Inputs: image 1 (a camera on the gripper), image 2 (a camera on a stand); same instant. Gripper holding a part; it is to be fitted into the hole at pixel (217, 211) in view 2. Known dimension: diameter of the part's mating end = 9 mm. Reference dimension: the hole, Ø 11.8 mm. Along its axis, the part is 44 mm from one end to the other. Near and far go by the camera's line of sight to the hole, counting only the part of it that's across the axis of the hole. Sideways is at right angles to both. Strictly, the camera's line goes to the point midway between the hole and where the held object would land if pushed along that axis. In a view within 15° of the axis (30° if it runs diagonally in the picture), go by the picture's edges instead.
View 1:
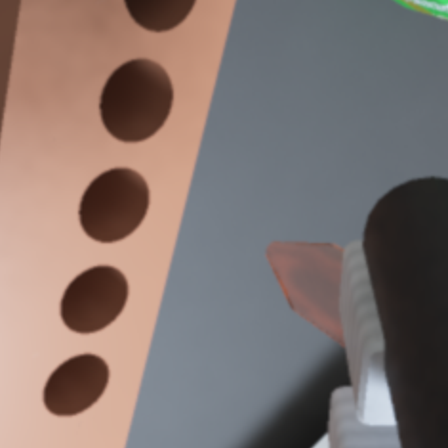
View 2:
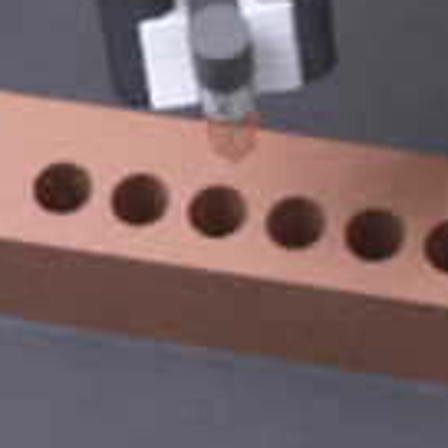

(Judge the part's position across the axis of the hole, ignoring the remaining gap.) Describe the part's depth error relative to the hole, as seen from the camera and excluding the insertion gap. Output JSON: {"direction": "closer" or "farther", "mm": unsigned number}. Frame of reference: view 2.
{"direction": "closer", "mm": 5.4}
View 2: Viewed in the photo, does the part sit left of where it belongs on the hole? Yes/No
No
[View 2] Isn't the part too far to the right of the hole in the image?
Yes
